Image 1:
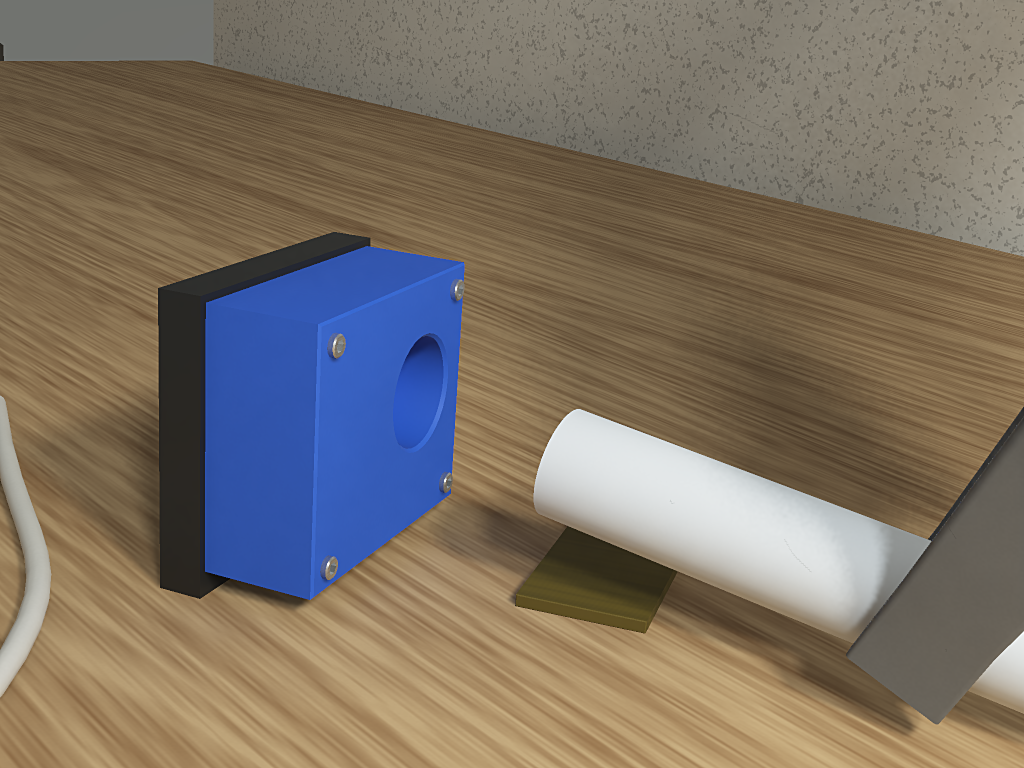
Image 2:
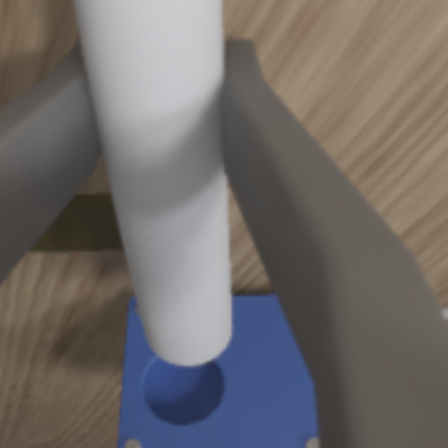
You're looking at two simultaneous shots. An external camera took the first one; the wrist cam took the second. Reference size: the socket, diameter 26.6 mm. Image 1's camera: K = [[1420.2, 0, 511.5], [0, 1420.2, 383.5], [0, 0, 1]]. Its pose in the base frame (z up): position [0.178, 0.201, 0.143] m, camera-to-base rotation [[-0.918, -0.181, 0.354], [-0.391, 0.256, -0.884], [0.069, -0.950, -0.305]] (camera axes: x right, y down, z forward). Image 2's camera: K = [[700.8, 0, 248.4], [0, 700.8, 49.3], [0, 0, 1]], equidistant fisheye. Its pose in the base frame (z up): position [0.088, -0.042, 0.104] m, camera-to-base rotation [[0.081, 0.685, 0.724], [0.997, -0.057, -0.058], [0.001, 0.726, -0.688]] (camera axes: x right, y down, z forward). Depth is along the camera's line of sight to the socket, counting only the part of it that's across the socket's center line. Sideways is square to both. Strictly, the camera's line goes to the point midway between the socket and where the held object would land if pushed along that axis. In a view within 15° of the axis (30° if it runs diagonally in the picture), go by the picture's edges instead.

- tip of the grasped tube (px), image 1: [561, 462]
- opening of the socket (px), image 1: [421, 393]
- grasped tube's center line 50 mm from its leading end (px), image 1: [774, 546]
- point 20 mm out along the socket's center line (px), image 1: [500, 409]
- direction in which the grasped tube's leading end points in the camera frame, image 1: [-0.87, -0.32, 0.38]
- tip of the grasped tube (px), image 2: [188, 327]
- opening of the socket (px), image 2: [182, 385]
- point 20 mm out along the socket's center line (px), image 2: [171, 367]
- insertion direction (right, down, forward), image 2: [0.08, 0.69, 0.72]
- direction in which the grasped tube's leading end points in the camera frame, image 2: [0.00, 0.78, 0.63]
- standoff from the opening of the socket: 38 mm
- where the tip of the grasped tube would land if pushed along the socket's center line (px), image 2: [206, 367]
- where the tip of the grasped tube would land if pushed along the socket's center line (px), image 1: [404, 428]
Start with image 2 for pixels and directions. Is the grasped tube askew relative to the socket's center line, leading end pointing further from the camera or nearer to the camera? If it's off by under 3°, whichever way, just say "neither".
nearer
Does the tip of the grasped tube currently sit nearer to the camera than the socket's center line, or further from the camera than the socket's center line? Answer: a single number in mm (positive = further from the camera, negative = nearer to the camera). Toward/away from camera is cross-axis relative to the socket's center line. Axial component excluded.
2
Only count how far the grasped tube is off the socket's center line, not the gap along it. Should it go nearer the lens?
Yes
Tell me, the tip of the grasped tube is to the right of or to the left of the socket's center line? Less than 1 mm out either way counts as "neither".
right
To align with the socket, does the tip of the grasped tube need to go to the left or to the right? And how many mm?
left, 10 mm
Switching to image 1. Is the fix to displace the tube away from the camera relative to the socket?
Yes
